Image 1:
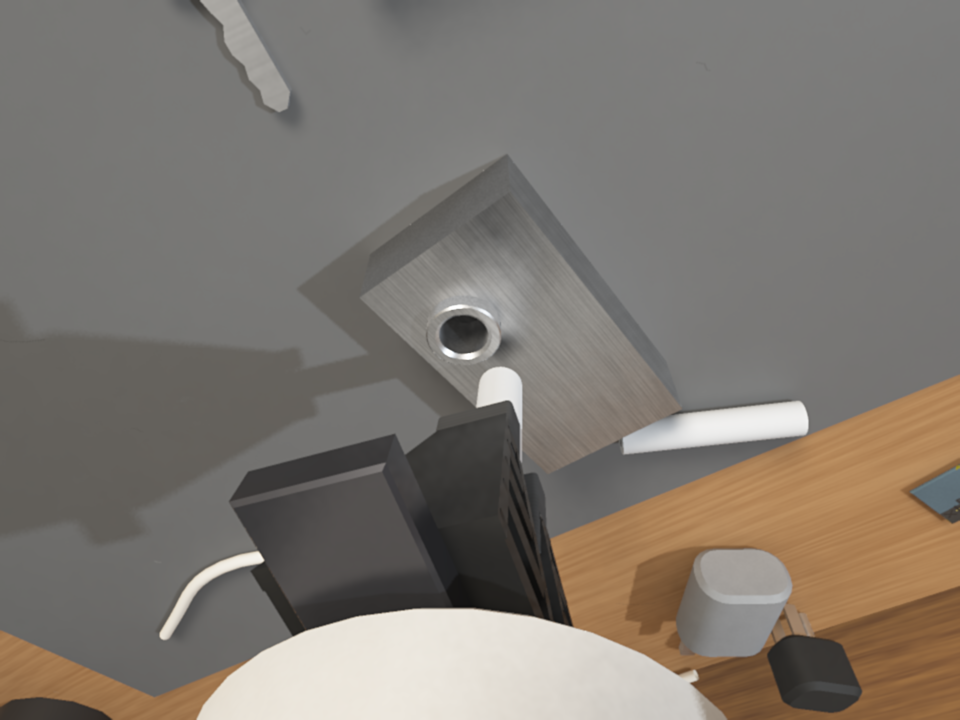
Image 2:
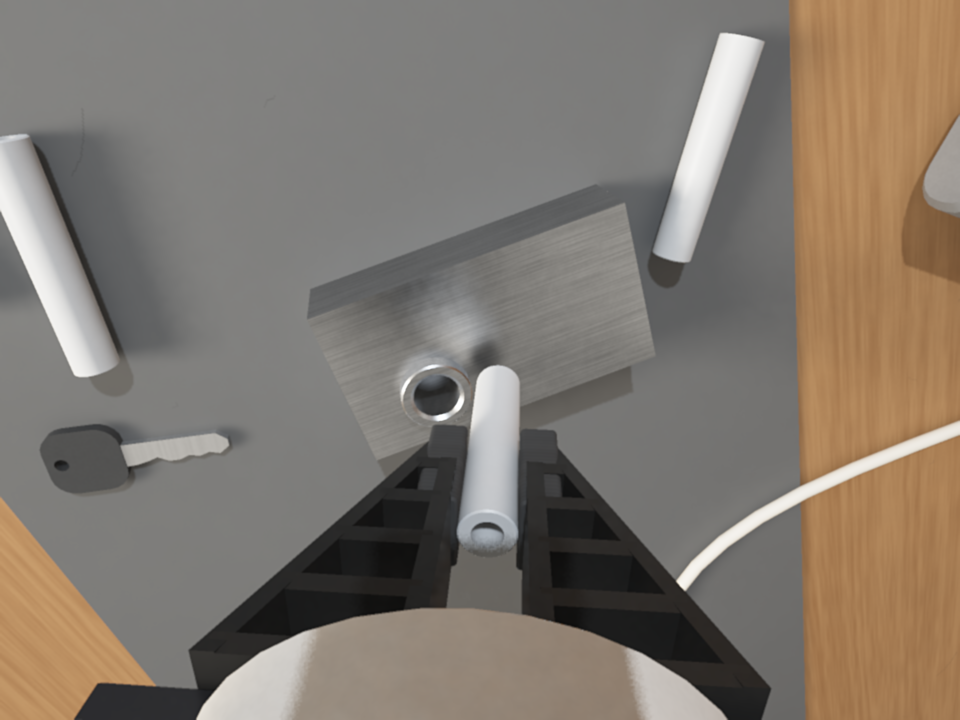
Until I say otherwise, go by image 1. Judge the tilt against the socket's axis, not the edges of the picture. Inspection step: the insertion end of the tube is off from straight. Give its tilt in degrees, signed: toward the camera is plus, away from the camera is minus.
-14°

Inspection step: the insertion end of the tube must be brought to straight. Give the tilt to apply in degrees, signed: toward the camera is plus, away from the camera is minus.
14°

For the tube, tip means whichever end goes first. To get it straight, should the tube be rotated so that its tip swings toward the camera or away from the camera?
Toward the camera

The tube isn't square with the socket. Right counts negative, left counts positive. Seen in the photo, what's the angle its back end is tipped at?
3°

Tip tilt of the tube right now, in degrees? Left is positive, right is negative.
-3°

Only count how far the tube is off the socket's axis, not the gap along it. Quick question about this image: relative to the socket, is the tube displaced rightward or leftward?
It's displaced rightward.

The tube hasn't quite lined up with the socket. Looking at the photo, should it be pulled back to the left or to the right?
It should be pulled back to the left.

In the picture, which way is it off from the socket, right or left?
right

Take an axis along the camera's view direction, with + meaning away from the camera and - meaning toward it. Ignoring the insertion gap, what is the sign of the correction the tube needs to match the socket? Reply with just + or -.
-

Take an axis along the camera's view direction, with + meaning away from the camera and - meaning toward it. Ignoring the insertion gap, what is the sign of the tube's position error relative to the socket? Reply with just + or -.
+
